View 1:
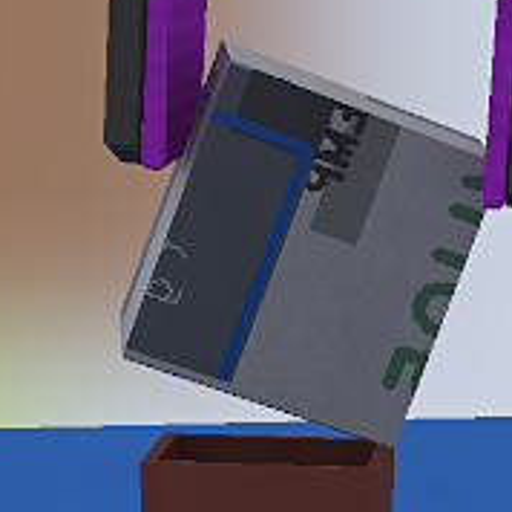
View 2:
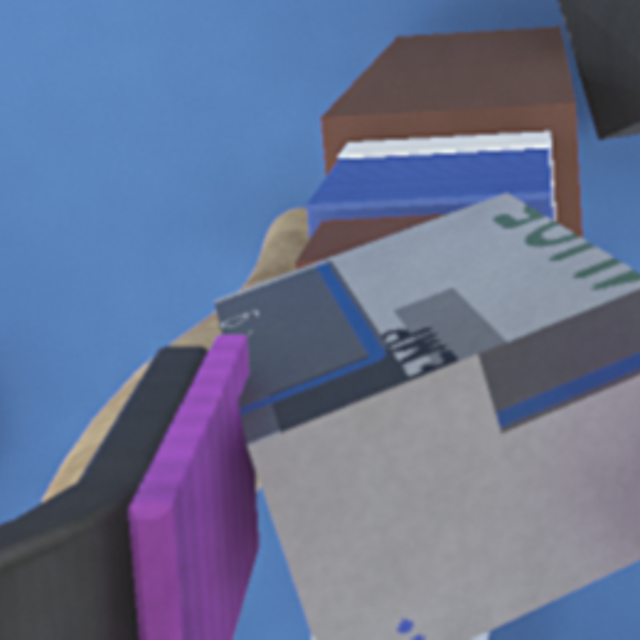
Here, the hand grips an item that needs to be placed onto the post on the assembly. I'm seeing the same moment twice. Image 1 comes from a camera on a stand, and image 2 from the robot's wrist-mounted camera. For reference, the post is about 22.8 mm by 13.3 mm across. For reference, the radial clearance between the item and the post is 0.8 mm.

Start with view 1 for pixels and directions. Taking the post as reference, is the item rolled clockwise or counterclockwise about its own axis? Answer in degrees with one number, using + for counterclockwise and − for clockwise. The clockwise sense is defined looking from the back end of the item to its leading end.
+12
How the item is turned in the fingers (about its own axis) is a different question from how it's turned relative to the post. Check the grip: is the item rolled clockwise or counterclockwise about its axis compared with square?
counterclockwise
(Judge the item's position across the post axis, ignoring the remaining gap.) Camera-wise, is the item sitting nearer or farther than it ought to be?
farther
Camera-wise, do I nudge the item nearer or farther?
nearer
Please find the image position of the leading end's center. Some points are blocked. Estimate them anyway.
(254, 384)
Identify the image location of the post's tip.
(270, 450)
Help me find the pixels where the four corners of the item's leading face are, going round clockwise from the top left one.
(117, 319), (374, 407), (393, 450), (121, 358)
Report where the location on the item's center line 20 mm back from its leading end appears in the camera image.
(324, 197)
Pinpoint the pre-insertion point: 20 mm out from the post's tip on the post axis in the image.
(268, 251)
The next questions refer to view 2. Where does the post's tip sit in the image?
(421, 323)
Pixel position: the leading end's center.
(393, 335)
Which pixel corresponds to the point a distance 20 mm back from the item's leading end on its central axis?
(455, 423)
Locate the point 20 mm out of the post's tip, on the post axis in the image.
(394, 424)
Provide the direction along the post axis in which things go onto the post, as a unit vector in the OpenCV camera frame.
[0.06, -0.16, 0.99]
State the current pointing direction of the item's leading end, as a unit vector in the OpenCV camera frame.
[-0.29, -0.09, 0.95]
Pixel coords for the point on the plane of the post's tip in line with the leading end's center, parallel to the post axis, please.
(401, 308)
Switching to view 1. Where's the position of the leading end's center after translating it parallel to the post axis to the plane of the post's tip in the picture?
(254, 446)
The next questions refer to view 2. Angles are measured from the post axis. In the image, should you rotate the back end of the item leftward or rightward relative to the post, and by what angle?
Leftward, 18°
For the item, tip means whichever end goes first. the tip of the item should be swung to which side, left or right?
right
